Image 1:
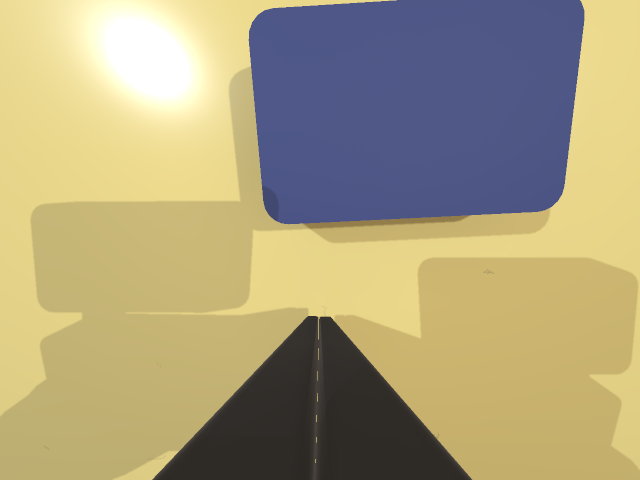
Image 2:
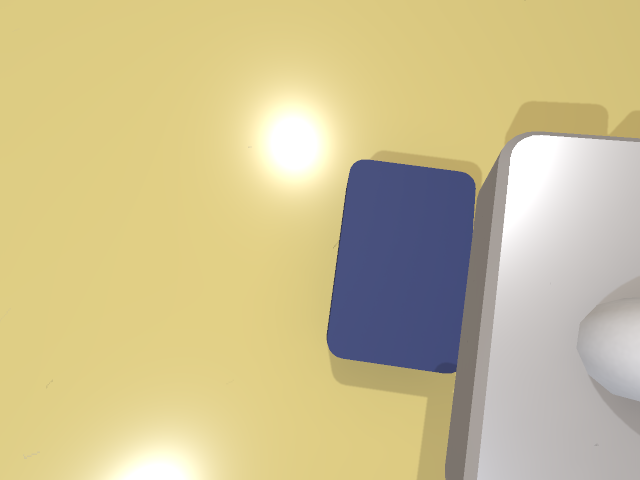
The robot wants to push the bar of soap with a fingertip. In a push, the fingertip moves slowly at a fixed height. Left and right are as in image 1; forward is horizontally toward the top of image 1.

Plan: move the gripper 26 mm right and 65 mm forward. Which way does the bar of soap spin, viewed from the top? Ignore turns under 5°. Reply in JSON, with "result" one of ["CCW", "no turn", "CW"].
{"result": "no turn"}

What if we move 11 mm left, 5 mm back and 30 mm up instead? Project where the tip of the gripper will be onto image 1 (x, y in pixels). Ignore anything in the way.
[272, 406]
